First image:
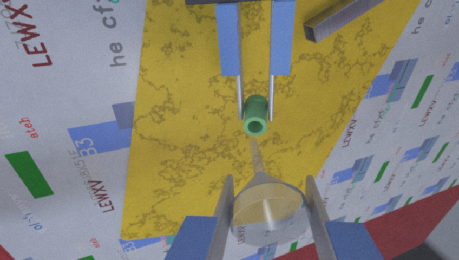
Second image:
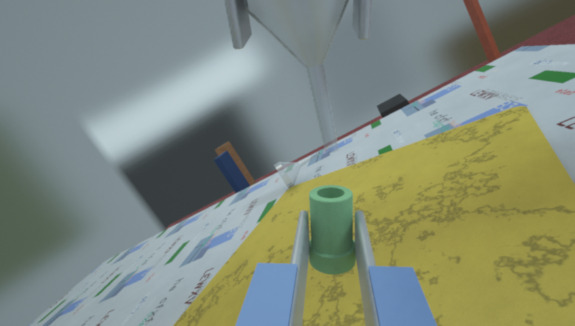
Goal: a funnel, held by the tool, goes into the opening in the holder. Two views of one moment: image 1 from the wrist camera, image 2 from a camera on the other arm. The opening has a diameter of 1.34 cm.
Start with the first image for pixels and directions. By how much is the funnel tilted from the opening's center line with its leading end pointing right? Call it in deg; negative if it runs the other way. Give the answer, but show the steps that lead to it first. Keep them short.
Leading end at (252, 141)
50 mm back along its center line: (263, 189)
If it were straight, that would be at (249, 191)
The difference has a component of 13.4 px right
At about 1.6 px/mm, that's 13.4 / 1.6 = 8.4 mm
Its rear end leans asin(8.4 / 50) = 10° that way, so its leading end points left
=> -10
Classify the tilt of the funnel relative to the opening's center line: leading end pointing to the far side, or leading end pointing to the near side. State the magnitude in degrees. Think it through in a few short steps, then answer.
If it were straight, the funnel would be seen about 40° from end-on
It's seen about 38° from end-on
Its rear end leans 40 - 38 = 2° to the near side, so its leading end points to the far side
=> 2 degrees to the far side
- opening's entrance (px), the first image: (255, 127)
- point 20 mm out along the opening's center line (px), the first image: (254, 141)
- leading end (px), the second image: (332, 150)
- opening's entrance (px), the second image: (330, 192)
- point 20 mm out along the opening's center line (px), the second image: (329, 152)
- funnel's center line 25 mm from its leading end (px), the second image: (320, 96)
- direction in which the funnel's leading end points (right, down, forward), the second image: [0.24, 0.93, 0.29]
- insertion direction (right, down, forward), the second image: [0.06, 0.96, 0.29]
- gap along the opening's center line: 21.3 mm
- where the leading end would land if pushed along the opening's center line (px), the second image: (332, 193)
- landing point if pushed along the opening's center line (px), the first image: (253, 125)
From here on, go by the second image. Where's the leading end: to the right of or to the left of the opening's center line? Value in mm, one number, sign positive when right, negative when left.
1.1
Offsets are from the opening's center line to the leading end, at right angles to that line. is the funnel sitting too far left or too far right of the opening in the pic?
too far right
